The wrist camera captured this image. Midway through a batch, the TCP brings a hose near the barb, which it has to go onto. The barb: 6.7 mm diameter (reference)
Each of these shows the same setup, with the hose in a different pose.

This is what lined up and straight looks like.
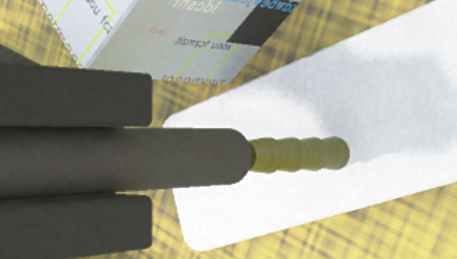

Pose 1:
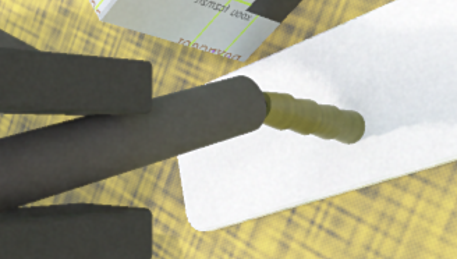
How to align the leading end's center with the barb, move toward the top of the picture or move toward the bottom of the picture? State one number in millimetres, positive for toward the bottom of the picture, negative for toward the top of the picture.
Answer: -0.1
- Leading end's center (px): (245, 103)
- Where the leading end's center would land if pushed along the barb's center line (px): (258, 106)

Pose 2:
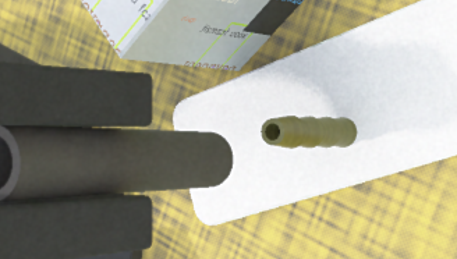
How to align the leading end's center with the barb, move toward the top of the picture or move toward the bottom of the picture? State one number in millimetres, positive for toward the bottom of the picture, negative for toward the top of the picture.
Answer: -4.9
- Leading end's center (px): (209, 159)
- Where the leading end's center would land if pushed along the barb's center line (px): (274, 157)

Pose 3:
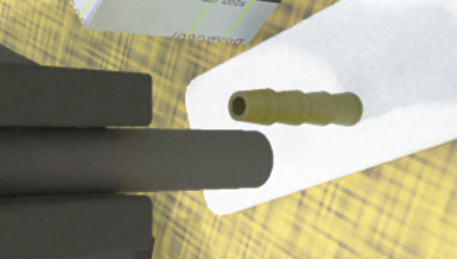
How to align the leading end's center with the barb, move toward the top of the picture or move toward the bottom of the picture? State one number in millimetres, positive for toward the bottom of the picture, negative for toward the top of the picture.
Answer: -8.9
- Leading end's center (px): (254, 159)
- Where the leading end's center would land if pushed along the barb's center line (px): (256, 159)
